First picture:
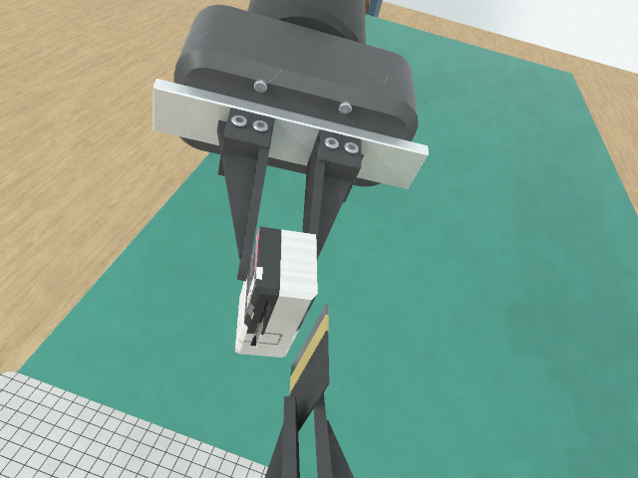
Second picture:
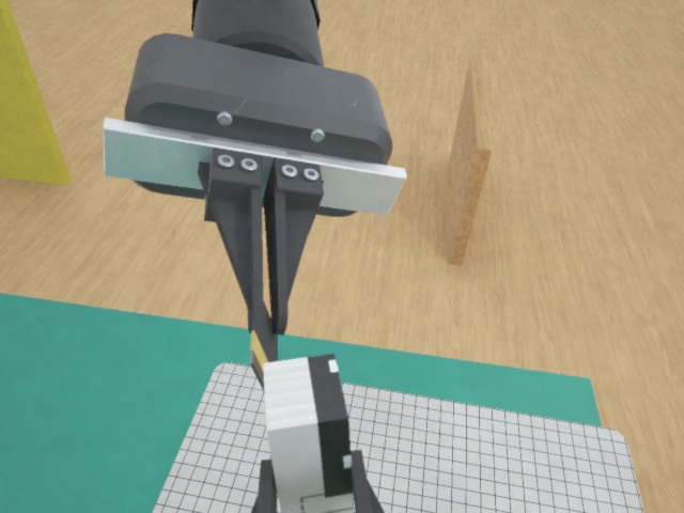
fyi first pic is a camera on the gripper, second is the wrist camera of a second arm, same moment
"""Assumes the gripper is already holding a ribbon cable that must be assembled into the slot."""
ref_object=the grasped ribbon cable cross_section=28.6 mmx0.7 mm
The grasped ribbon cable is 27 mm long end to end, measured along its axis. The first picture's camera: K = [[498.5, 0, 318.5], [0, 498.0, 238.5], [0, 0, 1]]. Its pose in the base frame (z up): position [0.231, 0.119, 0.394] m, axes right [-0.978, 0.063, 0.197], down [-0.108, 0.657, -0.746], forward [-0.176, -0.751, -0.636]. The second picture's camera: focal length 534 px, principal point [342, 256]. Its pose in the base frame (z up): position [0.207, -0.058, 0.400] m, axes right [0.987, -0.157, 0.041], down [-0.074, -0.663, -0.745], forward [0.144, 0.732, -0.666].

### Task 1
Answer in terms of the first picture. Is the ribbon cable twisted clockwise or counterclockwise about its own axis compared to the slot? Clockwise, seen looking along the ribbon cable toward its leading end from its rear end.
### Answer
Clockwise
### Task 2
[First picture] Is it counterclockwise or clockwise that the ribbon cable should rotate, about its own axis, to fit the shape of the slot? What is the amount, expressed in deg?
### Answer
Counterclockwise, 7 deg
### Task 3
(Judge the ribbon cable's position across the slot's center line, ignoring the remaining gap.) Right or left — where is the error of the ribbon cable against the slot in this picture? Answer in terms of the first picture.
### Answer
Right
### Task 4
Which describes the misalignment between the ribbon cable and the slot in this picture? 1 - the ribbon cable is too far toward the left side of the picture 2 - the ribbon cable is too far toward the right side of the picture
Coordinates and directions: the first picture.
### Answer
2
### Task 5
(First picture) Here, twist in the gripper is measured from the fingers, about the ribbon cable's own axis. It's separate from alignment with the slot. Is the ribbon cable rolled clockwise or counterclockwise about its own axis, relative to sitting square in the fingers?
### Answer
Clockwise
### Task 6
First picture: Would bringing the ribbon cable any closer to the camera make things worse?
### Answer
Yes
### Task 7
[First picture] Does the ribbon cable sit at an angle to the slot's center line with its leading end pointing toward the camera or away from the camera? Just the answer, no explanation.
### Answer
Away
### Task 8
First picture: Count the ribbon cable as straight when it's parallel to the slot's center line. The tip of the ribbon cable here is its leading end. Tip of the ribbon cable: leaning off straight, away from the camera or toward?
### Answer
Away
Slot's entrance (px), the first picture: [260, 326]
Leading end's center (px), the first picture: [308, 337]
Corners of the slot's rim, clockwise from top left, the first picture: [266, 301], [273, 302], [255, 347], [250, 346]
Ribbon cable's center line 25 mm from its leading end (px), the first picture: [307, 409]
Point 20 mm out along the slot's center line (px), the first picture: [257, 390]
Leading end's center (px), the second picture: [264, 391]
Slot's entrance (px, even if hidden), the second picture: [318, 409]
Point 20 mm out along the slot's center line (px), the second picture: [310, 360]
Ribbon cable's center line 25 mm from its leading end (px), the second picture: [266, 316]
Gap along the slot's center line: 4.7 mm
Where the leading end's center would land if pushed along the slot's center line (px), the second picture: [265, 404]
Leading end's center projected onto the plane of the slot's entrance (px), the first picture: [308, 323]
